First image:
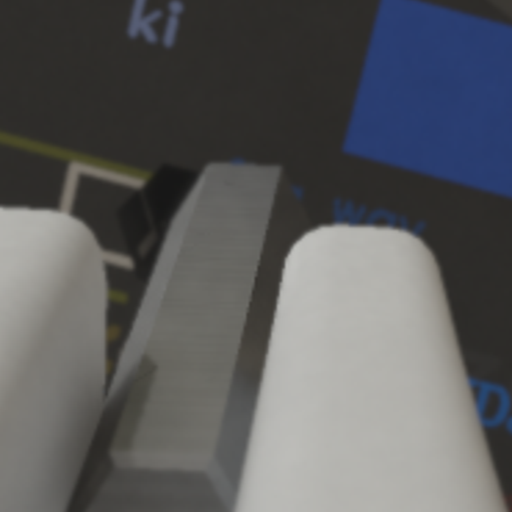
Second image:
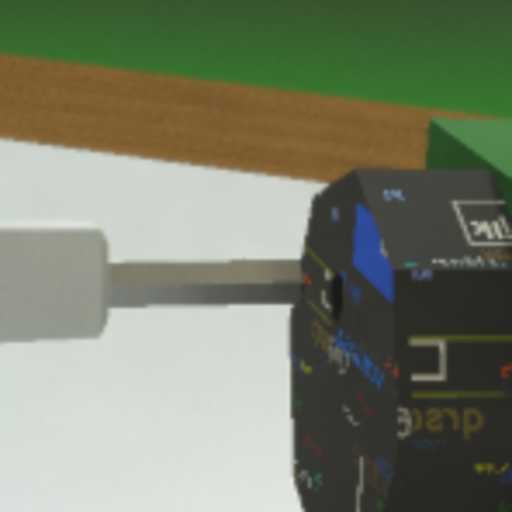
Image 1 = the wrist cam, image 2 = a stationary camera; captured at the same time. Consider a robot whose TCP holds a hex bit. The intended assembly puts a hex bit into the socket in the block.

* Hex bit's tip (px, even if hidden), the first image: (244, 221)
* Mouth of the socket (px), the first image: (184, 230)
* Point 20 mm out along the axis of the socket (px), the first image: (114, 324)
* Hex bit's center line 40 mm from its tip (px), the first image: (175, 476)
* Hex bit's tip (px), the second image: (298, 280)
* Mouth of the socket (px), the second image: (336, 296)
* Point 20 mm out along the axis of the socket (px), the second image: (211, 296)
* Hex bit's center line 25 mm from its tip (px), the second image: (141, 283)
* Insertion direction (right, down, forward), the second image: [0.97, 0.03, 0.24]
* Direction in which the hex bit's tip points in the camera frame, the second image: [0.94, 0.01, 0.33]
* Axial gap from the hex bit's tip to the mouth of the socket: 7.4 mm
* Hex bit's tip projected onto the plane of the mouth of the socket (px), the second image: (344, 280)
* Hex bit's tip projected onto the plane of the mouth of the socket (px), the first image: (264, 191)
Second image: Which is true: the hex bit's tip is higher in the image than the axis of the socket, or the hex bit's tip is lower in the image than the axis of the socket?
Higher
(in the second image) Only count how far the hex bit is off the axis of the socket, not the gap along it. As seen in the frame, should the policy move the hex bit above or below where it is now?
Below
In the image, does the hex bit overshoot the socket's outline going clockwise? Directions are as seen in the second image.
No.
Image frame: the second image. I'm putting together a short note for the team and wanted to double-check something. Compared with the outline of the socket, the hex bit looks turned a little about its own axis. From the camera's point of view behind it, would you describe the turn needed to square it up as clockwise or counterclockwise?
Clockwise
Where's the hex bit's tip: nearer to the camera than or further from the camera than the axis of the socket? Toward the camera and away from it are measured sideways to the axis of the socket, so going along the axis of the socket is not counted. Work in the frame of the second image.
Nearer
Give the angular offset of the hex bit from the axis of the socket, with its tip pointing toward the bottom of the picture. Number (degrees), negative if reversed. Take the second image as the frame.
-1
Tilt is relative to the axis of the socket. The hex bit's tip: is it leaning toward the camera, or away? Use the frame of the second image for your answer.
away
